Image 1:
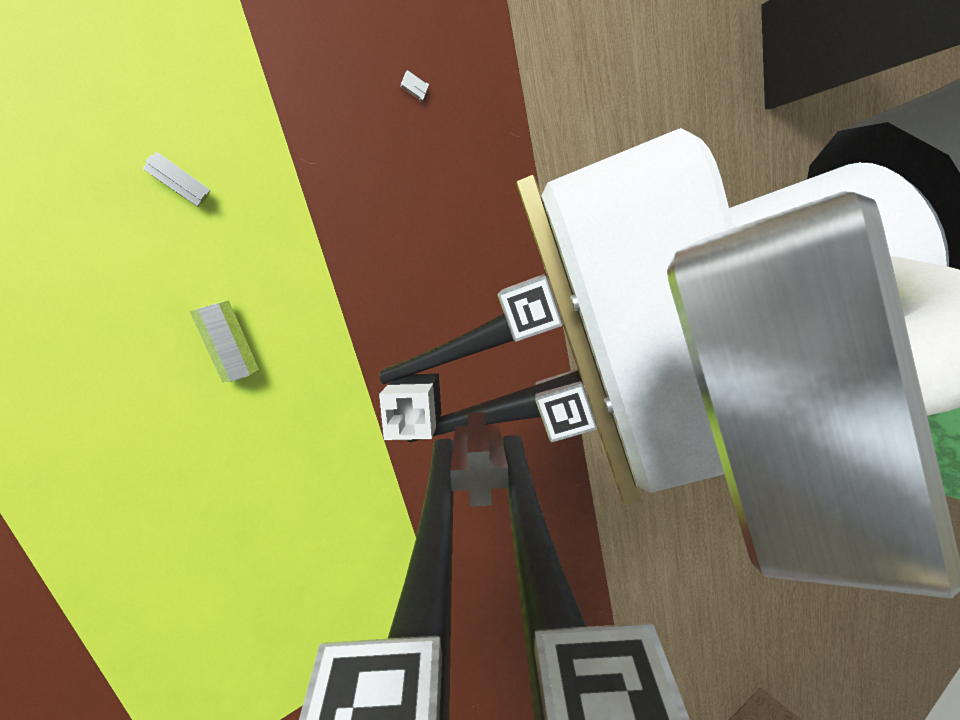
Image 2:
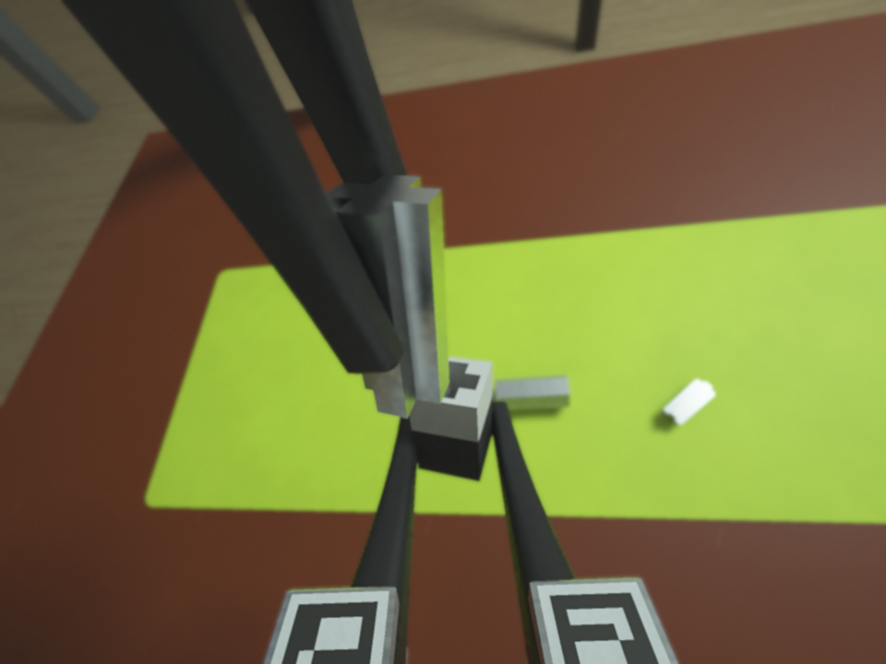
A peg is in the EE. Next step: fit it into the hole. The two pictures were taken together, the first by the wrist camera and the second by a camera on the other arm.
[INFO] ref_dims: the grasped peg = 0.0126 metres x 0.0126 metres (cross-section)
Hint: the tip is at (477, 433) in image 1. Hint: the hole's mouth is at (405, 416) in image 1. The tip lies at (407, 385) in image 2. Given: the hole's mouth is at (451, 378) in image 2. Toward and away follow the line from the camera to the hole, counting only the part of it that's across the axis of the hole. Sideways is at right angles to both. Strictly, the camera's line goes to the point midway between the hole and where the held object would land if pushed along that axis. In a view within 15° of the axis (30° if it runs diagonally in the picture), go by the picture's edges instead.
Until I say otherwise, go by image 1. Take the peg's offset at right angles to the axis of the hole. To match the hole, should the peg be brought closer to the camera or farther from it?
Farther
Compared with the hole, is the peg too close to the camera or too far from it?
Too close
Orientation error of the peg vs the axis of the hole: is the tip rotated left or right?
left
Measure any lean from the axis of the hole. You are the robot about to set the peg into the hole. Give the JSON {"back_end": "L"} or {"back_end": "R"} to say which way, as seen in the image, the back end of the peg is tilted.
{"back_end": "R"}
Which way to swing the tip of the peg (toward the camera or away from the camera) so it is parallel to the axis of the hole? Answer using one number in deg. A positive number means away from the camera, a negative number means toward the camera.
-5
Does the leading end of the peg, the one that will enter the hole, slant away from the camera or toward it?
away
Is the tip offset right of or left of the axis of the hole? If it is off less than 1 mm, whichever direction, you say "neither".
right
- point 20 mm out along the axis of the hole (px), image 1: (390, 440)
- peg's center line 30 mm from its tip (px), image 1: (479, 477)
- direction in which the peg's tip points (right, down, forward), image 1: [-0.02, -0.16, 0.99]
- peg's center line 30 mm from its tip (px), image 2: (382, 199)
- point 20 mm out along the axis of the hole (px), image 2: (445, 305)
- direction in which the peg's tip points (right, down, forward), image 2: [0.04, 0.79, 0.61]
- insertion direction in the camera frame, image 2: [0.07, 0.84, 0.54]
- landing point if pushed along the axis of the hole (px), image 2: (420, 465)
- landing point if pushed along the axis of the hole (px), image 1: (480, 410)
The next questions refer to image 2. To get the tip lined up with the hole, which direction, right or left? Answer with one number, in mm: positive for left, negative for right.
-8.4
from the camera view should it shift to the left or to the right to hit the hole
to the right
